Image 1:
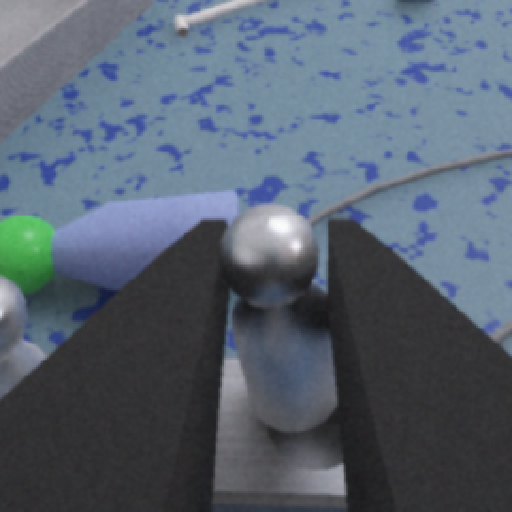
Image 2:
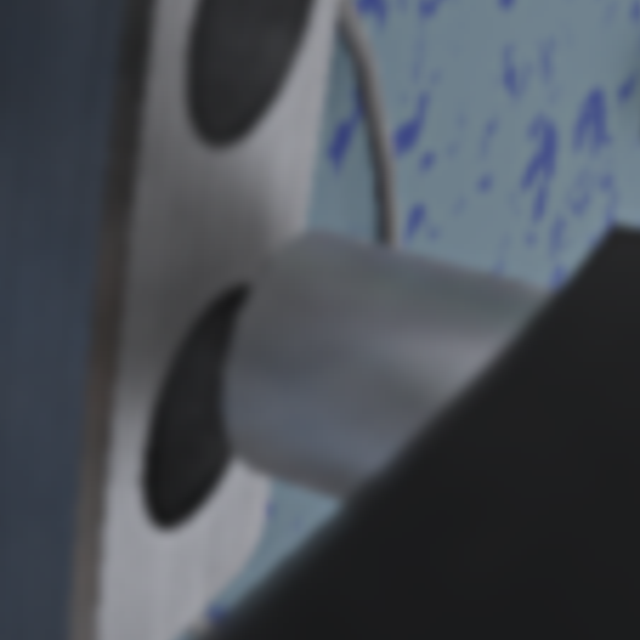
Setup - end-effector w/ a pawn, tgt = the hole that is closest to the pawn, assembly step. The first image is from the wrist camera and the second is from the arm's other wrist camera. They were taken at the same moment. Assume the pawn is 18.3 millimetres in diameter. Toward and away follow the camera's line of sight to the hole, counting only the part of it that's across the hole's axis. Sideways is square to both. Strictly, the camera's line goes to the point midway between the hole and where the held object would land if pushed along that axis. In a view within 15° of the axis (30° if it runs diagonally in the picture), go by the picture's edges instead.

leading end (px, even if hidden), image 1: (294, 386)
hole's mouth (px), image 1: (315, 420)
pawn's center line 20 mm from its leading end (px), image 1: (283, 325)
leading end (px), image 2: (288, 350)
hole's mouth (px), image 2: (206, 408)
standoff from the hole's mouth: 3.6 mm
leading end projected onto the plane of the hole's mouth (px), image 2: (243, 334)
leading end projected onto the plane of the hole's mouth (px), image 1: (294, 397)

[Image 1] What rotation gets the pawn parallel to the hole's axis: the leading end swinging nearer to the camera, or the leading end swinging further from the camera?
nearer

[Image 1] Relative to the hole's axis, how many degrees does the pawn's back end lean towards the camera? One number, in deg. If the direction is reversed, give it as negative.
5

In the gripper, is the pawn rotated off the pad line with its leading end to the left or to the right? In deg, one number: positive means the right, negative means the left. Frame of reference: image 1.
7

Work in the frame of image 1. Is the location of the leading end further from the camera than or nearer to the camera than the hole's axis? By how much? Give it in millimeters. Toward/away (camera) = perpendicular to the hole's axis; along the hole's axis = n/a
4.6 mm further

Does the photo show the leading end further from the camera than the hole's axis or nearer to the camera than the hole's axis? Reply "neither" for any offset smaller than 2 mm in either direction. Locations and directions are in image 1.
further

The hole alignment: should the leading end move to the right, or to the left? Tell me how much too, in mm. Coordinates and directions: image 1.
4.2 mm right

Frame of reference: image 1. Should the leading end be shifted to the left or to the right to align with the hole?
right
